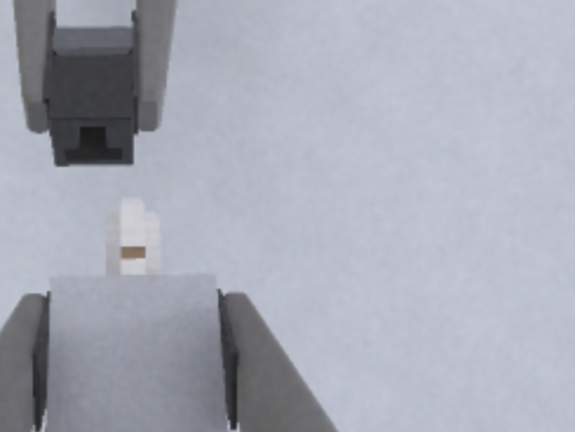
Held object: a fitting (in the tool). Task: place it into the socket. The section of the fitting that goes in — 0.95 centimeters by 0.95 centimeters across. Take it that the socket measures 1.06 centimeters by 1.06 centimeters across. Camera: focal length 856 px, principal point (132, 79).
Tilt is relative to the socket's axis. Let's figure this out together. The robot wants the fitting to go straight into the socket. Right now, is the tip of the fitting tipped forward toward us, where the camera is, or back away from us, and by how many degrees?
Forward toward us, 5 degrees.
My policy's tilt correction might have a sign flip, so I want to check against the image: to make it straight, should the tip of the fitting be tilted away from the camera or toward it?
The tip should be tilted away from the camera.
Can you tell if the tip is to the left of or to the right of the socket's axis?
right
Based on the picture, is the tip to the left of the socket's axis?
no
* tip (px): (132, 208)
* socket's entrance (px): (92, 143)
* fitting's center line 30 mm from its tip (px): (135, 387)
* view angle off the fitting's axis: 64°
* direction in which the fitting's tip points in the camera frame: [-0.02, -0.82, 0.57]
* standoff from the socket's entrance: 14 mm
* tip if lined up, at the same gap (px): (91, 208)
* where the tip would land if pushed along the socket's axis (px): (131, 143)
